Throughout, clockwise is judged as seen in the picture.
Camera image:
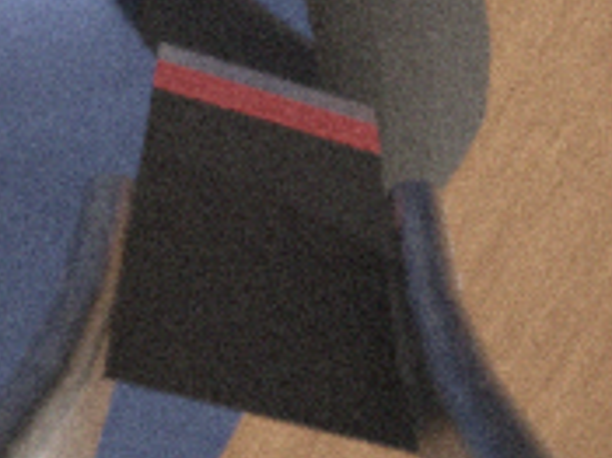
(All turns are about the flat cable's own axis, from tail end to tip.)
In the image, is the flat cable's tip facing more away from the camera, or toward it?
Away
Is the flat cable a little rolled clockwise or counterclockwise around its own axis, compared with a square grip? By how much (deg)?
Clockwise, 18 degrees
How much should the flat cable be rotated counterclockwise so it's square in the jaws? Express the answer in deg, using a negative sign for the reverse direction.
18
